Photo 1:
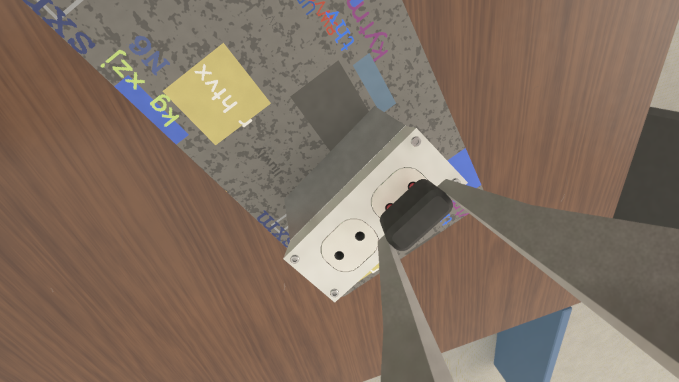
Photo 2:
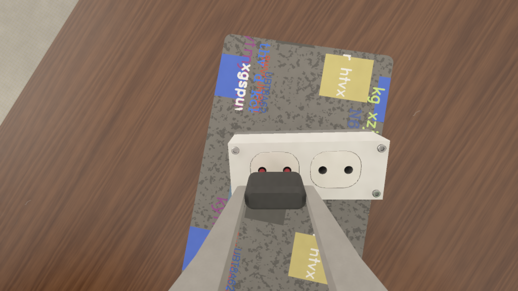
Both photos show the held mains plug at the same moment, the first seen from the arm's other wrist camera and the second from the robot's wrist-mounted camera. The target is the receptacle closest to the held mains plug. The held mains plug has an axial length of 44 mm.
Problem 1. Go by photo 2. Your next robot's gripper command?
It's lined up and straight, so guide it straight in.
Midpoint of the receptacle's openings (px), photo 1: (401, 197)
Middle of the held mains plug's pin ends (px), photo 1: (401, 197)
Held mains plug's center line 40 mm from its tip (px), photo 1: (417, 219)
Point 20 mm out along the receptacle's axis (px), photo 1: (408, 207)
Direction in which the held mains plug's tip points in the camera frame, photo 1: [0.00, -0.26, 0.97]
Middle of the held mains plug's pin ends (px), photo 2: (274, 171)
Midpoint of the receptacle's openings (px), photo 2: (274, 170)
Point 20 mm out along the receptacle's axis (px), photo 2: (274, 181)
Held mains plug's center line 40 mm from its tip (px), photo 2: (275, 196)
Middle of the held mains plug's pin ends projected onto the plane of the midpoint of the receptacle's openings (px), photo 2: (274, 170)
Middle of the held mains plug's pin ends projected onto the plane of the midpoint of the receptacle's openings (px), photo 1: (401, 197)
